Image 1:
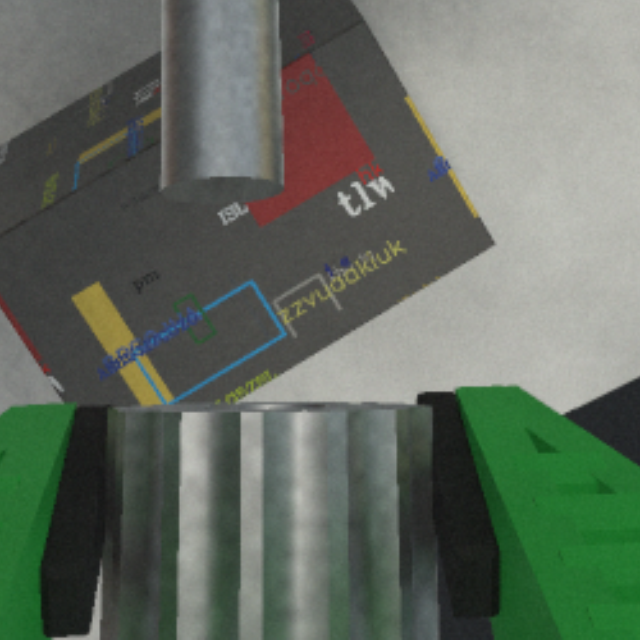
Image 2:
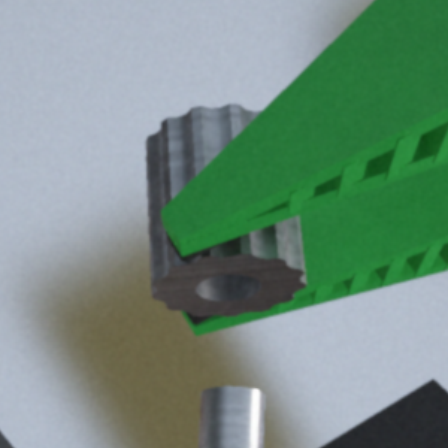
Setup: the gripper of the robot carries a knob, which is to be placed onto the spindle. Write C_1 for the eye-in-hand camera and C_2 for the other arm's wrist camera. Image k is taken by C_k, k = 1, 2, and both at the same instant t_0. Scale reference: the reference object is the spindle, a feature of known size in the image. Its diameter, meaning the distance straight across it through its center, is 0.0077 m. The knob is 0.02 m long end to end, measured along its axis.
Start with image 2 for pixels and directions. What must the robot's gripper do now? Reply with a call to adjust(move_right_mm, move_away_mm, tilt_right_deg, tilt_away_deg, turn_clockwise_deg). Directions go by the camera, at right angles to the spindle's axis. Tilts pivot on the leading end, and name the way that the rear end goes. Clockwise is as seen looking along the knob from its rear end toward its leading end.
adjust(1.0, 2.5, 6, -2, 0)

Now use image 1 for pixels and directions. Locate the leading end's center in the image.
(270, 406)

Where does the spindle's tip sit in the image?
(222, 190)

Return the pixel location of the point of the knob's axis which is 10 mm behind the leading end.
(270, 595)

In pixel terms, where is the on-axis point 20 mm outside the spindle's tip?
(228, 548)

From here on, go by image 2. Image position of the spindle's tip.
(233, 394)

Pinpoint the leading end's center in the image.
(228, 288)

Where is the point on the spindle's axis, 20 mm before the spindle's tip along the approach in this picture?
(239, 241)

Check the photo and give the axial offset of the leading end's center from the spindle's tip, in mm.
12.6 mm

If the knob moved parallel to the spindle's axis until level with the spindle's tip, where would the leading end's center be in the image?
(224, 388)

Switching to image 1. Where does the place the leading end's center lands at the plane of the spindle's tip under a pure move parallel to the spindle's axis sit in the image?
(264, 192)

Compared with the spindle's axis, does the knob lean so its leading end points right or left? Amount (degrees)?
right, 1.7 degrees

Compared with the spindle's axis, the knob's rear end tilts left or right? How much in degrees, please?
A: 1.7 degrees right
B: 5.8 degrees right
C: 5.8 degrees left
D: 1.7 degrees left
D

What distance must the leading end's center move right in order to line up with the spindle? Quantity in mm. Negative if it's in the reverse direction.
-2.6
